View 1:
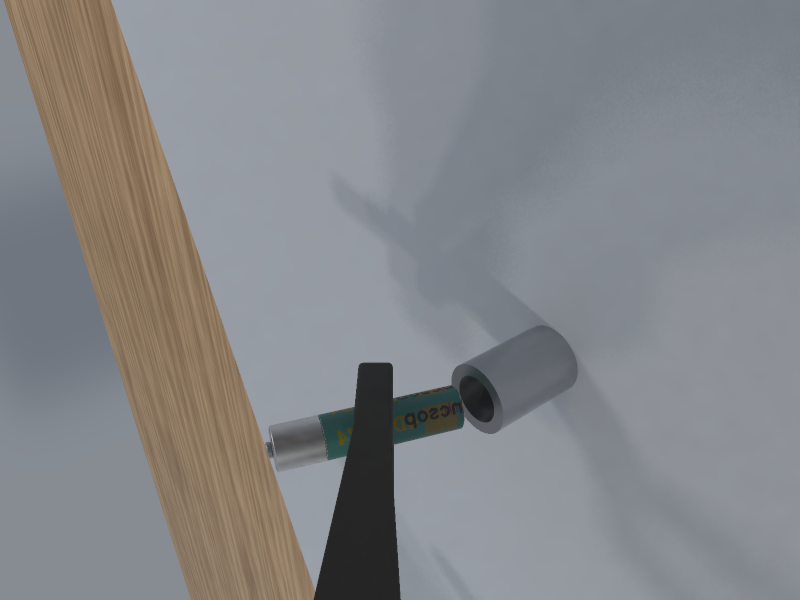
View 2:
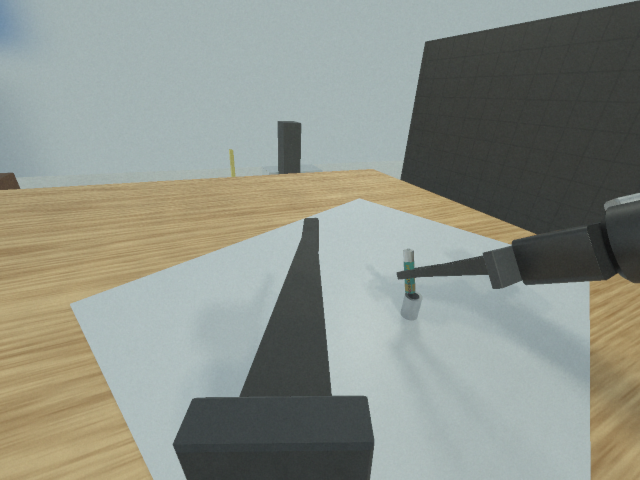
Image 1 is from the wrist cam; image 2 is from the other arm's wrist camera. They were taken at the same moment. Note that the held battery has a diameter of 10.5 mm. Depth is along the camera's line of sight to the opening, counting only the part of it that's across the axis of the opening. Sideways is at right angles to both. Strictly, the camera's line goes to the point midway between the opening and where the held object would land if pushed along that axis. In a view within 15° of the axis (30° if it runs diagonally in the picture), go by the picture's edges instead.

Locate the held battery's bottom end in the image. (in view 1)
[457, 406]
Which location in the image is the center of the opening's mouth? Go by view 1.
[476, 399]
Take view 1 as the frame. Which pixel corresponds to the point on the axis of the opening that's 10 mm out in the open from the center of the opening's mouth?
[443, 417]
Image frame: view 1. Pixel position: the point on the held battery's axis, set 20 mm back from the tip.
[376, 425]
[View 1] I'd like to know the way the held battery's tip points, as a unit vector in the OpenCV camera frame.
[0.95, -0.18, 0.24]
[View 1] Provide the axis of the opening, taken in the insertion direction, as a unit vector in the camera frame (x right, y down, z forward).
[0.79, -0.35, 0.50]
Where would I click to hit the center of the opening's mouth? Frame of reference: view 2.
[413, 295]
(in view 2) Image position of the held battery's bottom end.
[410, 291]
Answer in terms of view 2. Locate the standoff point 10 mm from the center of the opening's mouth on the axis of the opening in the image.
[415, 287]
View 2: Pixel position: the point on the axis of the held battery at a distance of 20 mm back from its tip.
[409, 273]
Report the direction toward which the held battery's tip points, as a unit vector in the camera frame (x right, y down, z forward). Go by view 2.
[0.09, 0.99, 0.14]
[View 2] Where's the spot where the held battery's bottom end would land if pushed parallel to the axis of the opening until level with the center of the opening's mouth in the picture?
[409, 294]
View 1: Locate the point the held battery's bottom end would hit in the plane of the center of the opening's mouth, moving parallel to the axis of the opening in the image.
[467, 400]
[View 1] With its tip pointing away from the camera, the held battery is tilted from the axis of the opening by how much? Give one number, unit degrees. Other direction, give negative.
-12.9
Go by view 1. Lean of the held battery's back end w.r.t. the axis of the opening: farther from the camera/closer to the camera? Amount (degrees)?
12.9 degrees farther
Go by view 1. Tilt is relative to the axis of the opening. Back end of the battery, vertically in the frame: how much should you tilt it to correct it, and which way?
15.1°, down
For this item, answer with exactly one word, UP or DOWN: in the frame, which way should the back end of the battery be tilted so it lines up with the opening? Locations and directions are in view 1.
DOWN
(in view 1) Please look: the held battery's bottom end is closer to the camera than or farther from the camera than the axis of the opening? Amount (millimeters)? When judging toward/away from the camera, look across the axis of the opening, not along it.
4 mm farther
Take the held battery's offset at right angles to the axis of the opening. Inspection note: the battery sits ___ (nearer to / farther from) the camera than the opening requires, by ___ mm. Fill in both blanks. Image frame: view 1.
Farther from, 4 mm
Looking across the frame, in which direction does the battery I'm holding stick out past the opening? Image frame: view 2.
To the left.
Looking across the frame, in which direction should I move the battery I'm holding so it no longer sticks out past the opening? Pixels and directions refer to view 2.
To the right.
